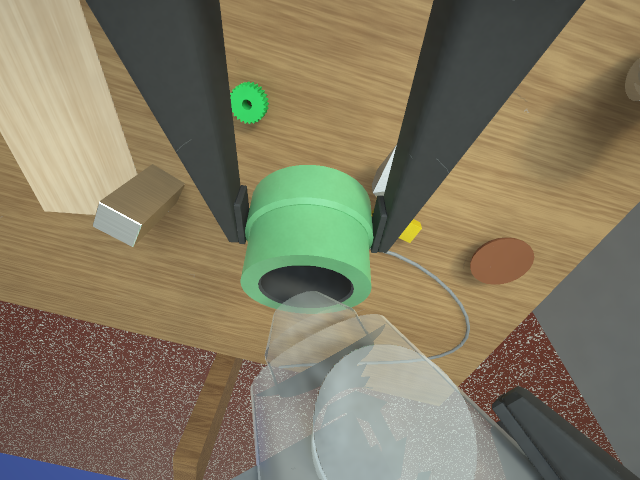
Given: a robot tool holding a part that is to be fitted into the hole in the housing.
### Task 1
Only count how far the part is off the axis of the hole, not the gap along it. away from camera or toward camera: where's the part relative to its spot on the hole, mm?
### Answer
toward camera, 2 mm

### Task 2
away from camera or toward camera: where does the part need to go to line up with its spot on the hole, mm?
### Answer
away from camera, 2 mm

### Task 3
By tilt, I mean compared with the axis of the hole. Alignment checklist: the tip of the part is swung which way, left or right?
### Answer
left

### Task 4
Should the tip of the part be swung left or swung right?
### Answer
It should be swung right.

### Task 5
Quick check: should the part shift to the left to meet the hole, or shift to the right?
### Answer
It should shift to the right.

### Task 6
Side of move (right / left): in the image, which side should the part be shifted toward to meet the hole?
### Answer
Right

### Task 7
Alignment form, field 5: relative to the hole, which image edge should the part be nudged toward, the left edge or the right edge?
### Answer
Right edge

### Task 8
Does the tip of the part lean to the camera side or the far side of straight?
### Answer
It leans to the far side, by 5°.
